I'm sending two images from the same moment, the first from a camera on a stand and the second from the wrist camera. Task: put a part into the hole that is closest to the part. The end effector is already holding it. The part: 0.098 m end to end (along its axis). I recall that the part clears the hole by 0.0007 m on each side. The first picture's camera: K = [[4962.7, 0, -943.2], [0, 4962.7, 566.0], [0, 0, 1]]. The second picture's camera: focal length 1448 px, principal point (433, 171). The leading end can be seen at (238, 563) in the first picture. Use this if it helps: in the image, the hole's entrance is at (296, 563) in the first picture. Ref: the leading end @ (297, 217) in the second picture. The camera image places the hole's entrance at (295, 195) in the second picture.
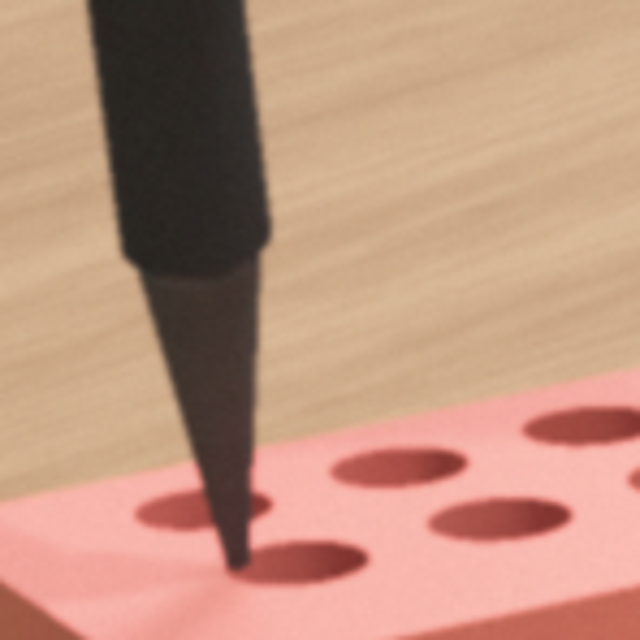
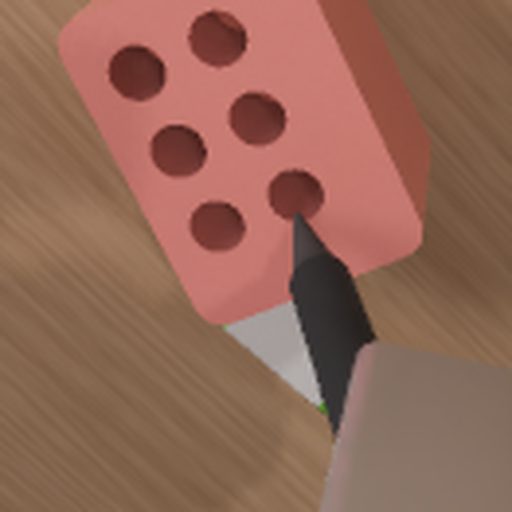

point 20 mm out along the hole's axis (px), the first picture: (271, 251)
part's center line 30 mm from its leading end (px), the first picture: (183, 140)
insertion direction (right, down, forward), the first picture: [0.15, 0.95, 0.29]
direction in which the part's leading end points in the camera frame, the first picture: [0.23, 0.83, 0.51]
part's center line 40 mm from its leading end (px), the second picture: (340, 339)
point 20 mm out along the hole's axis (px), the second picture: (279, 246)
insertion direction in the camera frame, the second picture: [0.03, -0.35, 0.94]
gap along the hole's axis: 0.0003 m
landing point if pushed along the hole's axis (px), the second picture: (298, 216)
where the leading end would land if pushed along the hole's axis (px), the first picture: (238, 569)
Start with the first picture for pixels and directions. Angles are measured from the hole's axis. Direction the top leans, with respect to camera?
Toward the camera.
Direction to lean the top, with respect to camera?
Away from the camera.
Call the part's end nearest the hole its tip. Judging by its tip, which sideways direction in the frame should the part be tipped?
Left
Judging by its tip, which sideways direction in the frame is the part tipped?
Right
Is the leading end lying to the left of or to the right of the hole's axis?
left
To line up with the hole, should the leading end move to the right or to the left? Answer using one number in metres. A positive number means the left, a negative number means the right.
-0.0035
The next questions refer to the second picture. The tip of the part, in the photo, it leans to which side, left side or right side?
left
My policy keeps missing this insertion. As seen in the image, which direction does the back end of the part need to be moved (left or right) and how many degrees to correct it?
Left, 15 degrees
